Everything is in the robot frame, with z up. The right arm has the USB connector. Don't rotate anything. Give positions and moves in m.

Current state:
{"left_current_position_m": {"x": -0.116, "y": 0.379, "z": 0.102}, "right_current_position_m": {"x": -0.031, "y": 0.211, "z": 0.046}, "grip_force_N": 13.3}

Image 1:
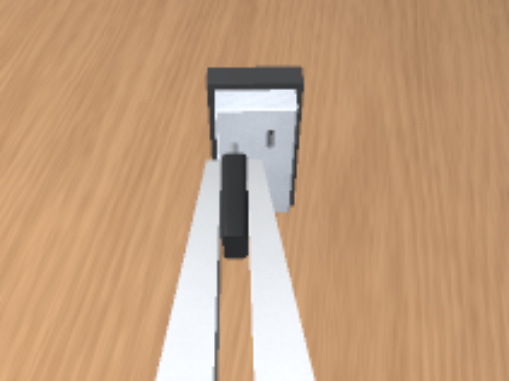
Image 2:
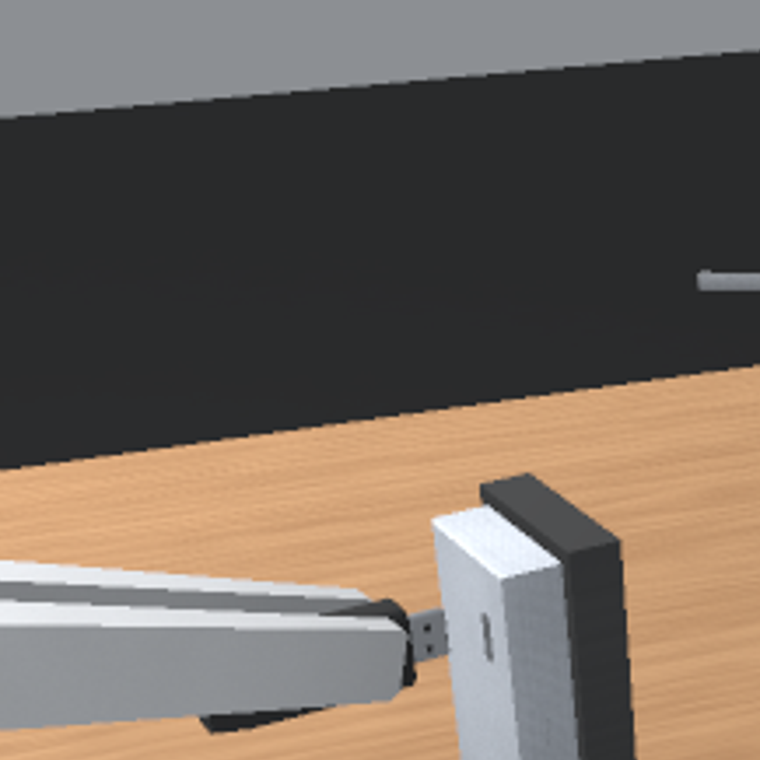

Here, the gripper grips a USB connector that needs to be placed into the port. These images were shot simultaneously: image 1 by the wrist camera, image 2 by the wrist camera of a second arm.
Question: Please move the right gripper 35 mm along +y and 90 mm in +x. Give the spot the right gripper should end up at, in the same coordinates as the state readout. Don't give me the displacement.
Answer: {"x": 0.059, "y": 0.246, "z": 0.046}
